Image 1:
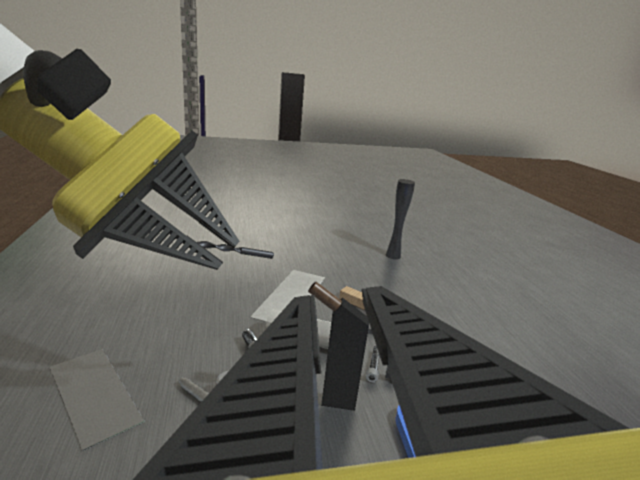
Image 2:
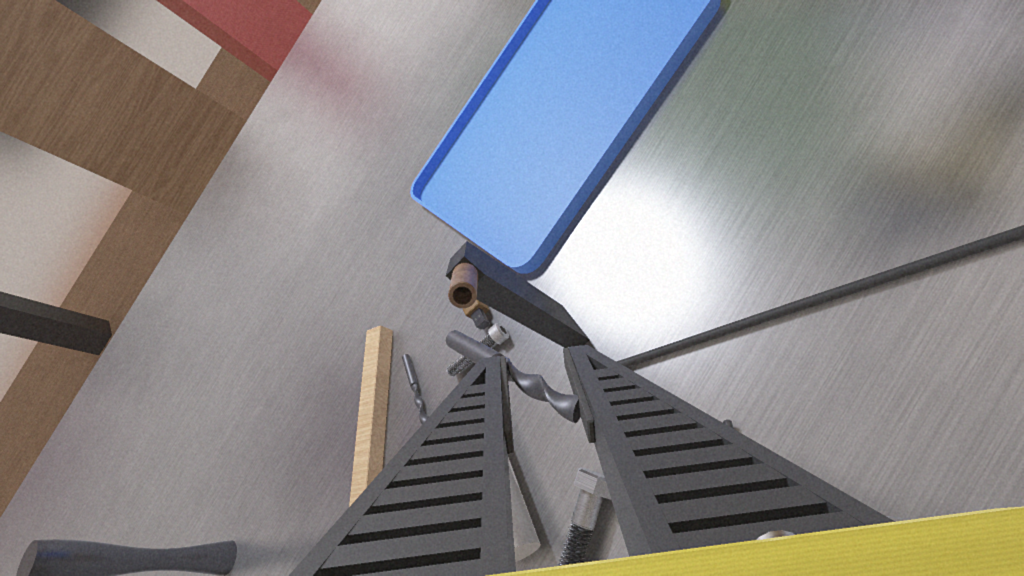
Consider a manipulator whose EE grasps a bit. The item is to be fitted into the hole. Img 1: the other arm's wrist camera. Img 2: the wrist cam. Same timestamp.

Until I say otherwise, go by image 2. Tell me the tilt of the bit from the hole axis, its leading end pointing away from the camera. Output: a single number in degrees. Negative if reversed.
11.8
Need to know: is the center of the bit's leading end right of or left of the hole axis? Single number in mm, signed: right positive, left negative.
-0.9
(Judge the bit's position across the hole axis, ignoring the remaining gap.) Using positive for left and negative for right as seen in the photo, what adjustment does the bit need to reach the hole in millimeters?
-0.9 mm
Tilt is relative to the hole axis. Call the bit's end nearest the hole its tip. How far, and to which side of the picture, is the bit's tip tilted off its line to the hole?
28.2° to the left
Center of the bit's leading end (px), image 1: (272, 255)
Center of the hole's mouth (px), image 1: (311, 286)
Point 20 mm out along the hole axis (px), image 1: (292, 271)
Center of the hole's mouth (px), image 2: (462, 295)
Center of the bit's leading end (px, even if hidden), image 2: (453, 338)
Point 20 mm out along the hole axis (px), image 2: (459, 314)
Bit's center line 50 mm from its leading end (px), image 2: (551, 394)
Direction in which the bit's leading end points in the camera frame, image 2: [-0.54, -0.17, 0.83]
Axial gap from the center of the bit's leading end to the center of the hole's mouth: 40.7 mm
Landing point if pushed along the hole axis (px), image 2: (460, 295)
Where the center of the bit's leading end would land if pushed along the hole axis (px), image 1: (312, 285)
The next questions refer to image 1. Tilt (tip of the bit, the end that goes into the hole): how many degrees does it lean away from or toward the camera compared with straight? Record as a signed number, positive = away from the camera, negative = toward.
15.0°
